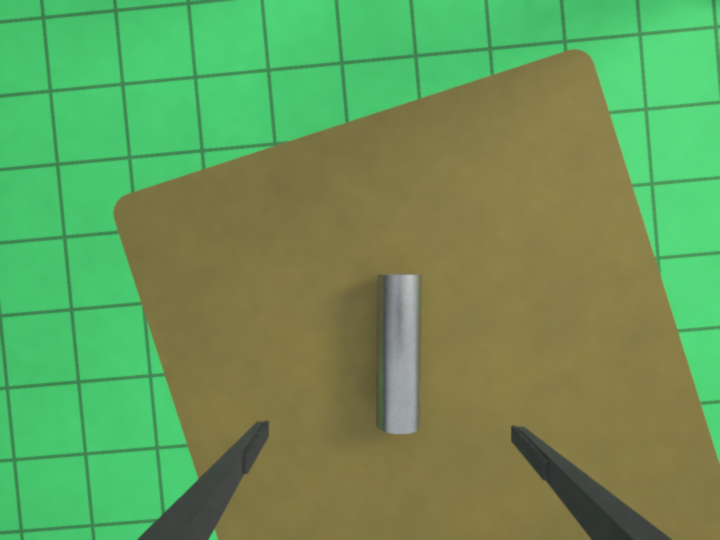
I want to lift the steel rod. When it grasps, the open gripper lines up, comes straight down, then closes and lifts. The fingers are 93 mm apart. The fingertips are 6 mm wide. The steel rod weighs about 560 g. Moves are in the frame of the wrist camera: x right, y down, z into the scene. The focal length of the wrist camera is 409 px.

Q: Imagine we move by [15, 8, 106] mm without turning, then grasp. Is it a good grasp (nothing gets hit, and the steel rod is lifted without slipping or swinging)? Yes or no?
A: No
